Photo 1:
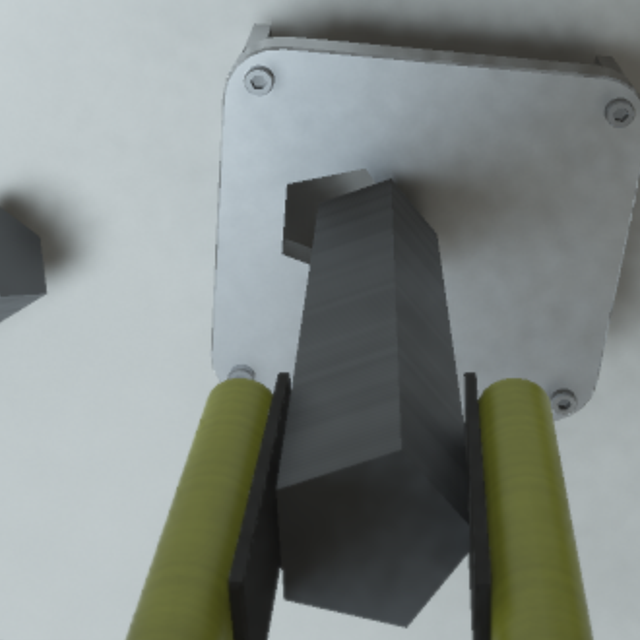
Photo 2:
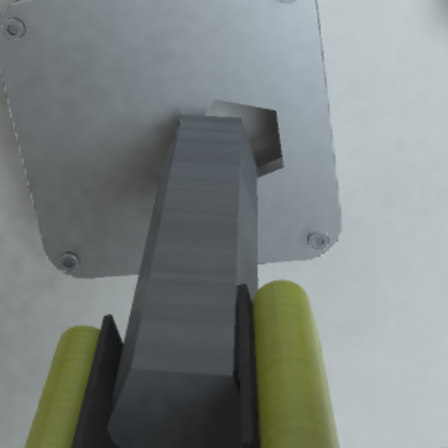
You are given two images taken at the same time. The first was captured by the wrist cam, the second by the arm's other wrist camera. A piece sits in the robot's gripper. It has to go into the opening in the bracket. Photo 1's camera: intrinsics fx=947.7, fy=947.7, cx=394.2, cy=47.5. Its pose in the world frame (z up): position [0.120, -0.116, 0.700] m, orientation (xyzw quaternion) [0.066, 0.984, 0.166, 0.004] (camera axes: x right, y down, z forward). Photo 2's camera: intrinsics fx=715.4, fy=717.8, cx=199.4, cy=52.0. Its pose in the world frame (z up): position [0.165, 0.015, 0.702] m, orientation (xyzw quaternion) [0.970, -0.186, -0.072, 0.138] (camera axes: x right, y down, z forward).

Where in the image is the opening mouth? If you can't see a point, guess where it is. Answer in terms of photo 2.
(237, 143)
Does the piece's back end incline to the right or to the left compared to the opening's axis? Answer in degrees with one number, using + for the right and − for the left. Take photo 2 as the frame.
2
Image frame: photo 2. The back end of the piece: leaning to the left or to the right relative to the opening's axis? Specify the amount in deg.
2° right
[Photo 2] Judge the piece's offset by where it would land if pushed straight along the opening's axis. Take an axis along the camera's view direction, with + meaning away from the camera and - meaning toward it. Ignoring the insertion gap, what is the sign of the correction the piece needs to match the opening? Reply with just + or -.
-
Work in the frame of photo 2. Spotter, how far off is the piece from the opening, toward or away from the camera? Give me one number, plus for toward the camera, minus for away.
-1.4 mm
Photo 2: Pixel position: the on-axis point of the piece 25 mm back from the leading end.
(202, 225)
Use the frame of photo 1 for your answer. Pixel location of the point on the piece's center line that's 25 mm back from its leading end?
(372, 318)
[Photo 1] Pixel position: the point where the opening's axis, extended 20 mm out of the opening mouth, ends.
(332, 295)
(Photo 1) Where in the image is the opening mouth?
(338, 224)
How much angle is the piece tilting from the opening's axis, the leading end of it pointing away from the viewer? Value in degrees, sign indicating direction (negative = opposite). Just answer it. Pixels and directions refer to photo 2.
-5
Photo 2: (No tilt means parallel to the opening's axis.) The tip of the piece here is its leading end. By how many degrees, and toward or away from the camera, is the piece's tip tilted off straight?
5 degrees, toward the camera.
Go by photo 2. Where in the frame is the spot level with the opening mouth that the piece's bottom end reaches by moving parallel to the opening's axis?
(211, 146)
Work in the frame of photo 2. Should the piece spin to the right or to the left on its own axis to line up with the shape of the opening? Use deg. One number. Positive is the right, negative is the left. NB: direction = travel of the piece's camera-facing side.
7
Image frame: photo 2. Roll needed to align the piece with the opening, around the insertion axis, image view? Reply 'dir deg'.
cw 7
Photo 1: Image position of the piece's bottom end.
(372, 236)
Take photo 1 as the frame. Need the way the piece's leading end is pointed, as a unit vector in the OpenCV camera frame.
[-0.02, -0.24, 0.97]
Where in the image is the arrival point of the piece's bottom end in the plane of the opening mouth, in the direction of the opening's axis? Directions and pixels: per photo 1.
(373, 227)
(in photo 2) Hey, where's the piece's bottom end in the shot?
(210, 152)
